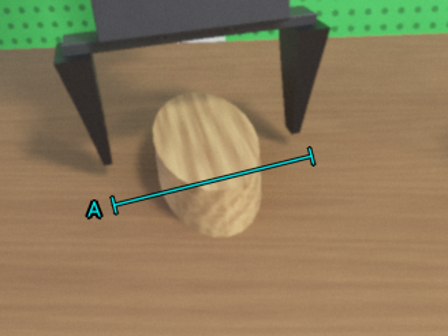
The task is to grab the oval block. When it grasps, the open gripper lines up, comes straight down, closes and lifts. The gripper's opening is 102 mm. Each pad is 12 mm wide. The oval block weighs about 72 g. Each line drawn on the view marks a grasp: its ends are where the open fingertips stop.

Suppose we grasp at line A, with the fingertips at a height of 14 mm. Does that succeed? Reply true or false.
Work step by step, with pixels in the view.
Open fingertips: (114, 205) and (311, 156)
Way in: clear.
The fingers overlap it by 11 mm from their tips.
Width at the pads: 48 mm
Once gripped, the pads press on it about 10° from head-on.
Weight: about 72 g
Center of mass: (205, 154), 30 mm horizontally from the middle of where it's gripped
The pads can hold that.
Answer: true
